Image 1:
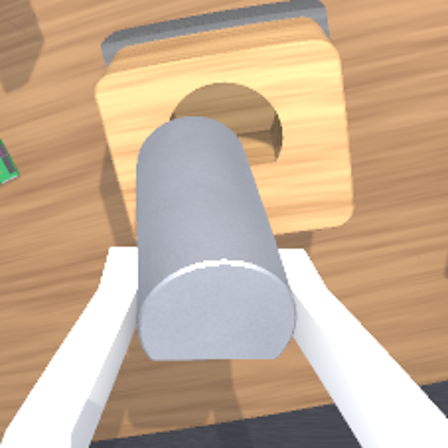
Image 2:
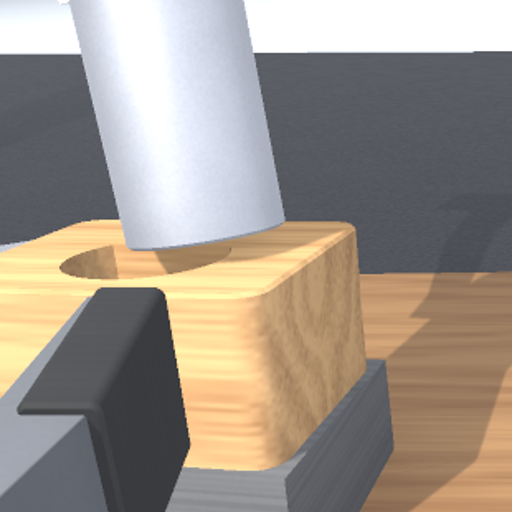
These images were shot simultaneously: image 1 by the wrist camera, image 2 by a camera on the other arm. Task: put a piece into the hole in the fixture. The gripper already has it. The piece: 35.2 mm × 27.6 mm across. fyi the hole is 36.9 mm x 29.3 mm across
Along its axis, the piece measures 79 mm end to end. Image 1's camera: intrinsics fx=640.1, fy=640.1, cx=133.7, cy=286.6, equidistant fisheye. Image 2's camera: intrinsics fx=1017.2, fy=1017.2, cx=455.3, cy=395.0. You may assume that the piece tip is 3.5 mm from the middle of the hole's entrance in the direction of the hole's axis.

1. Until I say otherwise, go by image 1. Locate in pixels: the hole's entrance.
[224, 137]
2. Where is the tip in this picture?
[191, 166]
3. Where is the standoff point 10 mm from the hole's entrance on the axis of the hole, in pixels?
[224, 149]
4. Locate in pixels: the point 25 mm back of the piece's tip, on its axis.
[198, 205]
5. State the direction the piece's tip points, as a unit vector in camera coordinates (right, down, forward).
[0.00, -0.60, 0.80]
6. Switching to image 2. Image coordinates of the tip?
[207, 235]
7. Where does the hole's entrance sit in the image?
[147, 257]
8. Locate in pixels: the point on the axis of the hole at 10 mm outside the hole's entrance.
[139, 212]
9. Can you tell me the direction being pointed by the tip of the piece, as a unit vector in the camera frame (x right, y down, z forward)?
[0.14, 0.95, 0.29]
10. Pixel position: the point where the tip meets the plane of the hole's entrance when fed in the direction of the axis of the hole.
[209, 250]
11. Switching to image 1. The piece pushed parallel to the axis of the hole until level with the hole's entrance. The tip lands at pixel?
[192, 161]
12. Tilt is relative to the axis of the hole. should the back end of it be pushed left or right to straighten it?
left
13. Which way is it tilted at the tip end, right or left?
left
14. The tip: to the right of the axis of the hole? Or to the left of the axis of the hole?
left
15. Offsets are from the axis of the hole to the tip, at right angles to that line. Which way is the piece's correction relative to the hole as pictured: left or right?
Right
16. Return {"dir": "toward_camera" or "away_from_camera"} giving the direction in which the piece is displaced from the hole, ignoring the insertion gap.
{"dir": "away_from_camera"}
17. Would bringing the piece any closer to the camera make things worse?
No
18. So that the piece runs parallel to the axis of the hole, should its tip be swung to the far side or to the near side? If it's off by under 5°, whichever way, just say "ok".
ok
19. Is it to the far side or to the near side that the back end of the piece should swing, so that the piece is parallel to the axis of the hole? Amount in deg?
2° to the near side
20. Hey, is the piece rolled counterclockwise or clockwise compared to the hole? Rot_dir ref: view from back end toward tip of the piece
clockwise
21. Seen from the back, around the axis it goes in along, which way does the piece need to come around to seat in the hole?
Counterclockwise
